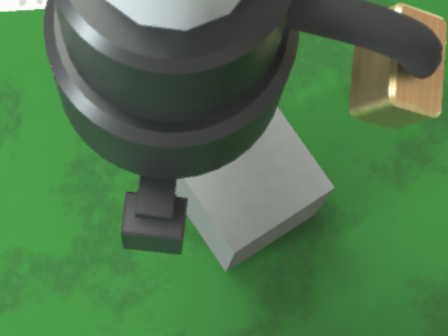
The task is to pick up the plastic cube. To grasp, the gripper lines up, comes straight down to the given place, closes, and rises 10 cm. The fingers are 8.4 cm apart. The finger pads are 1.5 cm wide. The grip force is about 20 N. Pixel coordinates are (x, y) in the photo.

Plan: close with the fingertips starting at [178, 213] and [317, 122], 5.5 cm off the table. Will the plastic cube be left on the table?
No.
